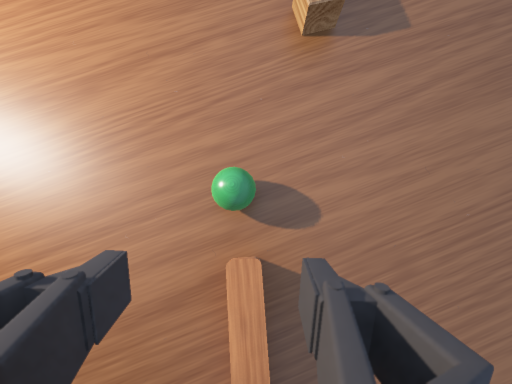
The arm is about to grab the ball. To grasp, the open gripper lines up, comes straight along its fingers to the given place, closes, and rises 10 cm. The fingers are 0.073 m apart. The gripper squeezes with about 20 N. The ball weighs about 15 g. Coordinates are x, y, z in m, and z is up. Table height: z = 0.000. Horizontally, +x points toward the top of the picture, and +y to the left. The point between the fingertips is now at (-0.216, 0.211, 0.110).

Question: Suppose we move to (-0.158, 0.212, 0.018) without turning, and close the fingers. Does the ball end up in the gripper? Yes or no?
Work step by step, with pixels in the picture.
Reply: Open fingertips: (189, 188) and (276, 191)
Their height above the table: 0.018 m
Way in: clear.
The fingers overlap it by 0.019 m from their tips.
Width at the pads: 0.036 m
Once gripped, the pads press on it head-on.
Weight: about 15 g
Center of mass: (233, 188)
The pads can hold that.
Answer: Yes

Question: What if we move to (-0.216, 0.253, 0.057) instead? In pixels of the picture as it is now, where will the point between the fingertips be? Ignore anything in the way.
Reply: (162, 267)

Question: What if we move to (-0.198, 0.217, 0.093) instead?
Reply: (211, 236)

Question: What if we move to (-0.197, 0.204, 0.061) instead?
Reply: (239, 236)

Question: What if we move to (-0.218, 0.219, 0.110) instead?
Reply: (196, 284)
